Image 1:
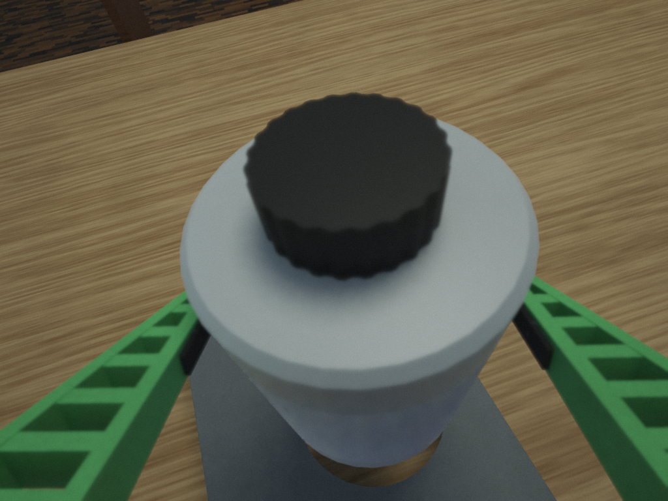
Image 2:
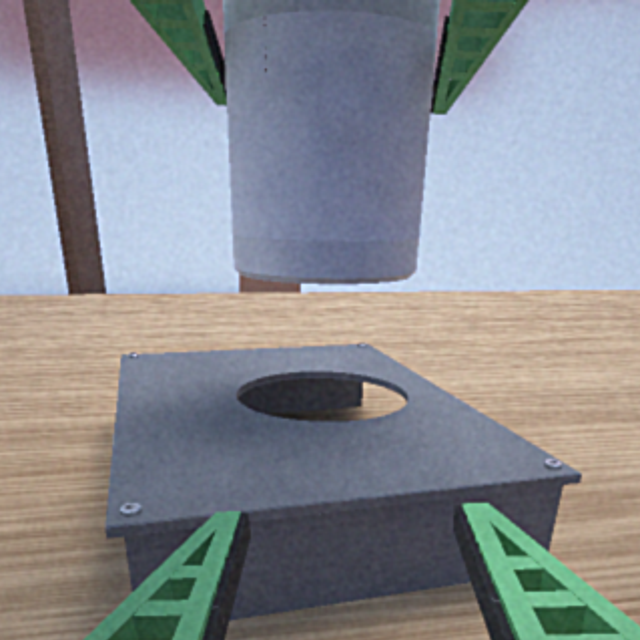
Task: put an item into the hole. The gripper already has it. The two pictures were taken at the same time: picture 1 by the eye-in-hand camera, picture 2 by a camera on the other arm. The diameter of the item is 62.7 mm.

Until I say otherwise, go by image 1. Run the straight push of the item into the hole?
Yes. It's lined up and straight, so push it straight in.
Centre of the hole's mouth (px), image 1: [369, 400]
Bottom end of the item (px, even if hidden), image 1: [366, 365]
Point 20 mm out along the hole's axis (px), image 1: [368, 386]
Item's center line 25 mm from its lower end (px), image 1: [363, 336]
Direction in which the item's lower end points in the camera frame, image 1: [0.10, 0.59, 0.80]
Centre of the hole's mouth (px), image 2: [322, 393]
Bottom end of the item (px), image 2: [324, 273]
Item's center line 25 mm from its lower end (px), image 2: [326, 193]
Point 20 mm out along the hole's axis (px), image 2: [323, 339]
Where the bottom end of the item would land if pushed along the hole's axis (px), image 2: [322, 393]
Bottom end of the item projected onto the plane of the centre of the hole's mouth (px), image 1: [369, 399]
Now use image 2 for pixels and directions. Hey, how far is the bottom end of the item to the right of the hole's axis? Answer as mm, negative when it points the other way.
0.0
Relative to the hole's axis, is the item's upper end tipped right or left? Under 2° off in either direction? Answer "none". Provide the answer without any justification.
none
